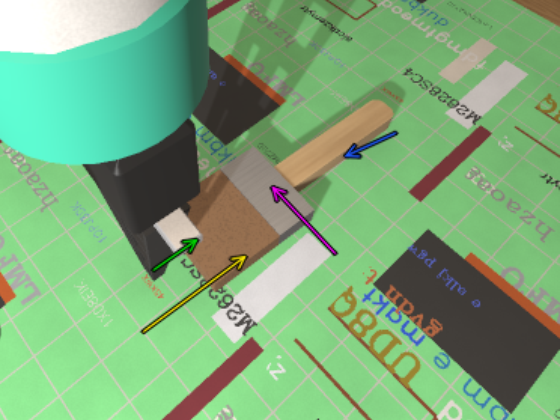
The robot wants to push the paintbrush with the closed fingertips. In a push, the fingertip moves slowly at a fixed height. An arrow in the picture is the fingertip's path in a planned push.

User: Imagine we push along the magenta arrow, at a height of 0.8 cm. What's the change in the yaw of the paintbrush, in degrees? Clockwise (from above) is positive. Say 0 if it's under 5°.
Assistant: 0
